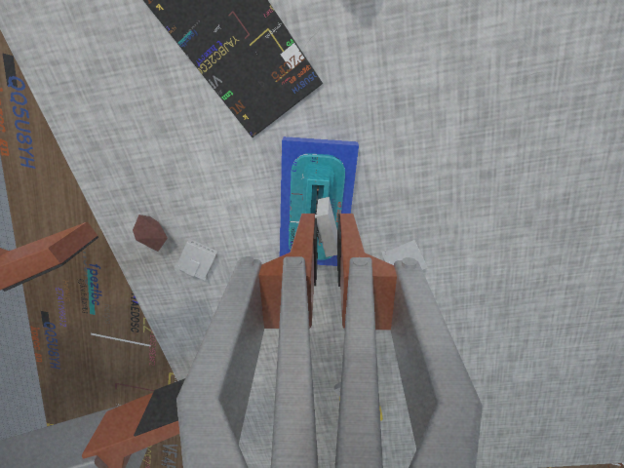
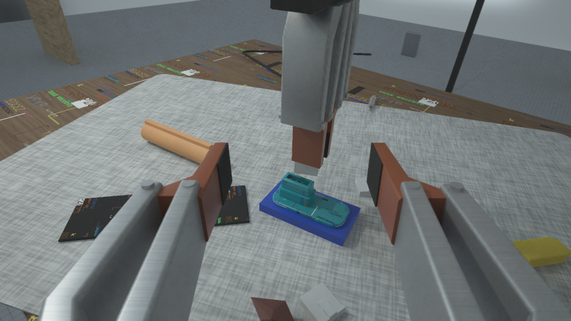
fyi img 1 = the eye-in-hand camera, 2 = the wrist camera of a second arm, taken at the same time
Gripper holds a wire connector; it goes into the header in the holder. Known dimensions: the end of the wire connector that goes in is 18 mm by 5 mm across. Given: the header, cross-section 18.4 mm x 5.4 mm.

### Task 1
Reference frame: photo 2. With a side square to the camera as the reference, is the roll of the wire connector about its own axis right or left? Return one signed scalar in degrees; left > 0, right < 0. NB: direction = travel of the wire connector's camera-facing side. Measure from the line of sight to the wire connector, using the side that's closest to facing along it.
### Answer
5
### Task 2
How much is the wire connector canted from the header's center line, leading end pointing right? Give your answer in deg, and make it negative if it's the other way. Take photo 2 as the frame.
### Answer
0
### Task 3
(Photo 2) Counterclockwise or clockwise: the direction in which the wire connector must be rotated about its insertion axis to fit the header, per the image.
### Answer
clockwise
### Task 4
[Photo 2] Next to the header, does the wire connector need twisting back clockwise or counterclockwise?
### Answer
clockwise
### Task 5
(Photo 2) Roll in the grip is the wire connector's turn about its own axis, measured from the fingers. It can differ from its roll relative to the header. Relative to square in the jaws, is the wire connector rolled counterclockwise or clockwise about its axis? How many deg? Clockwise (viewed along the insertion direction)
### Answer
counterclockwise, 13°
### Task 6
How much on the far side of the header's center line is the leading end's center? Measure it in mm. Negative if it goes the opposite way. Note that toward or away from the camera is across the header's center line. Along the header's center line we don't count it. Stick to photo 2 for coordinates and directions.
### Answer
3.6
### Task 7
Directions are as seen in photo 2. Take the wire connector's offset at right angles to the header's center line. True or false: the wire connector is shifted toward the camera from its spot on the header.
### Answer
False
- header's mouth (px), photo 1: x=316, y=203
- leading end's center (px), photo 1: x=328, y=215
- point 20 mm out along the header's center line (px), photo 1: x=315, y=222
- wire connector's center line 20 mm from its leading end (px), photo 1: x=327, y=236
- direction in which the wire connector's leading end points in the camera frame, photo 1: [0.06, -0.47, 0.88]
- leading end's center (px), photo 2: x=306, y=172
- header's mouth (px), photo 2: x=298, y=179
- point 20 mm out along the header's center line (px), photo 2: x=299, y=158
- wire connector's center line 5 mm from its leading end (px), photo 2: x=306, y=167
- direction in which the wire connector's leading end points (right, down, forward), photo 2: [-0.03, 0.81, 0.59]
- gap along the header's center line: 4.4 mm
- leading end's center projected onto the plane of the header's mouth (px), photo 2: x=305, y=177
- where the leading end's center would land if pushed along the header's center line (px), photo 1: x=328, y=211
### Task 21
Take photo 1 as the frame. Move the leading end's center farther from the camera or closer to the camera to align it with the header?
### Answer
closer
